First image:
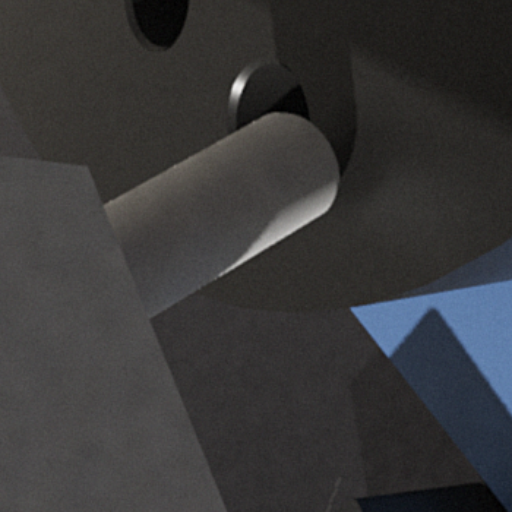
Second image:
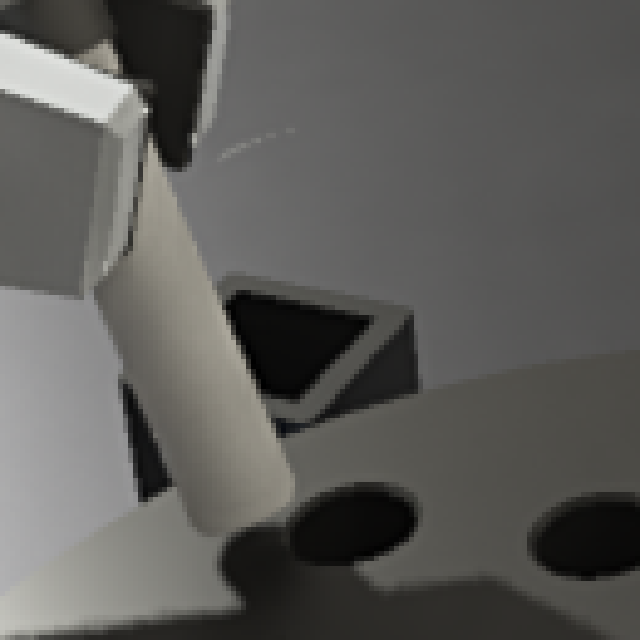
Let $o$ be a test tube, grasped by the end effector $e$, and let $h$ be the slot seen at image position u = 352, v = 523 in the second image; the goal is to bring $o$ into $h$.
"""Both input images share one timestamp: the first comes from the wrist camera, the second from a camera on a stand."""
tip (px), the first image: (299, 161)
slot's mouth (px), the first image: (267, 126)
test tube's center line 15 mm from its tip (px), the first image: (178, 231)
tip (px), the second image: (247, 512)
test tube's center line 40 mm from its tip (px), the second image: (75, 110)
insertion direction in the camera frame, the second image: [0.21, 0.90, 0.39]
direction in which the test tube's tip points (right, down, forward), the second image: [0.38, 0.92, 0.11]
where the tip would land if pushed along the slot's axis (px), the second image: (254, 539)
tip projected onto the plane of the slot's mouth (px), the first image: (326, 157)
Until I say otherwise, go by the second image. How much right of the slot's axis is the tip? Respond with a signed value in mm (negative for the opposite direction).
-9
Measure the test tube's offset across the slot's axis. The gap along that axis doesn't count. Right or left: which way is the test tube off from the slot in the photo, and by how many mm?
Left, 9 mm
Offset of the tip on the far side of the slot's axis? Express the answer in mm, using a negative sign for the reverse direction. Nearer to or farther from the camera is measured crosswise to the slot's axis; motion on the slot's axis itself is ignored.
1
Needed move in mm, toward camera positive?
1 mm
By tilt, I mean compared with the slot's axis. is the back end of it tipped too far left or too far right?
left
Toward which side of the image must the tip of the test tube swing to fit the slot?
Left
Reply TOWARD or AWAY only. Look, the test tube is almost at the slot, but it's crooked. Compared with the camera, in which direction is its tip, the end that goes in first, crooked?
TOWARD
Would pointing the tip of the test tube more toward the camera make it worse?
Yes
